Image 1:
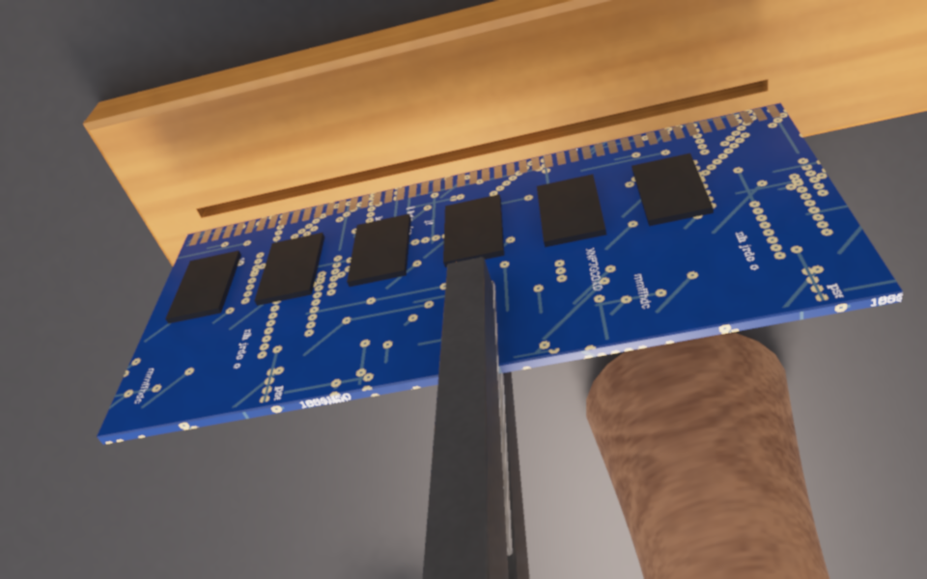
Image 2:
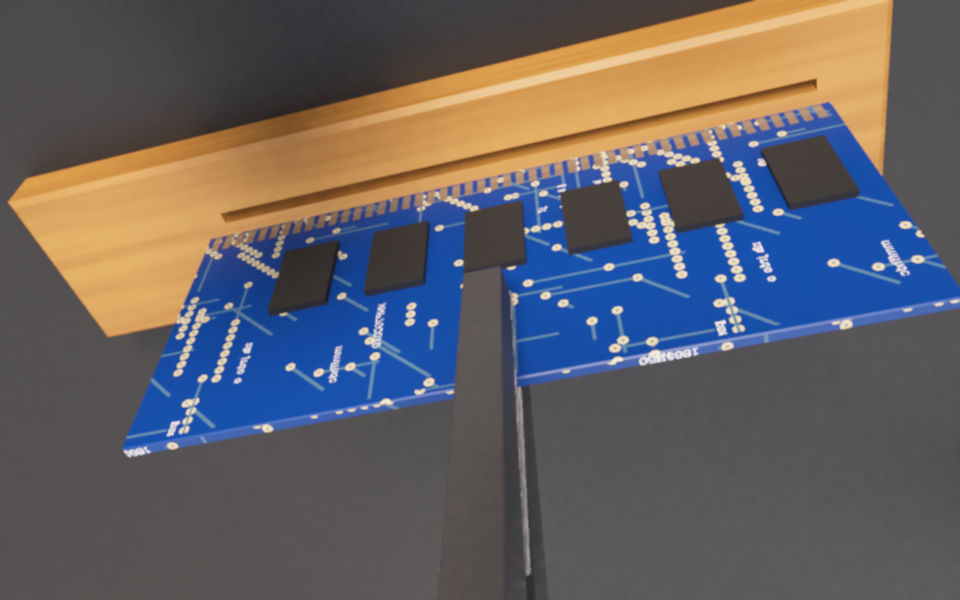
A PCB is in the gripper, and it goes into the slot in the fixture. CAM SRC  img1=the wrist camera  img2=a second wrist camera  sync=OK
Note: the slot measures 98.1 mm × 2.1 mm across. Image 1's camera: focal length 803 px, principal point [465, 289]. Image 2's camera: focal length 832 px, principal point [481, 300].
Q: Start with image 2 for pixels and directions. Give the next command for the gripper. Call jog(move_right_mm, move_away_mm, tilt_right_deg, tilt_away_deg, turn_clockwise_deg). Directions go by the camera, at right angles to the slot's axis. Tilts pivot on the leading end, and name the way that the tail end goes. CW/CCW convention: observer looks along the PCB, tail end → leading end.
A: jog(0.1, 0.1, 0, 0, 0)
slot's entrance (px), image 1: [466, 153]
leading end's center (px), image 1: [467, 175]
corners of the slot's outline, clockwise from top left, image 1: [206, 206], [754, 82], [754, 94], [211, 215]
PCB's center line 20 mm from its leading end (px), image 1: [467, 251]
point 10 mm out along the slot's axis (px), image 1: [466, 185]
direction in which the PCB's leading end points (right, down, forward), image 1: [0.00, -0.64, 0.77]
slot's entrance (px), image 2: [502, 155]
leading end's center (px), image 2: [502, 178]
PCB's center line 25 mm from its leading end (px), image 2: [506, 278]
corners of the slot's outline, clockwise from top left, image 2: [231, 210], [802, 81], [802, 93], [237, 220]
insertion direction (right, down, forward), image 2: [0.00, -0.64, 0.77]
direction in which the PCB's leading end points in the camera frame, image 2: [0.00, -0.64, 0.77]
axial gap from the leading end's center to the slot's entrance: 7.0 mm
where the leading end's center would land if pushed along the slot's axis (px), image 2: [501, 154]
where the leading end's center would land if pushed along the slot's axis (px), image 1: [467, 153]
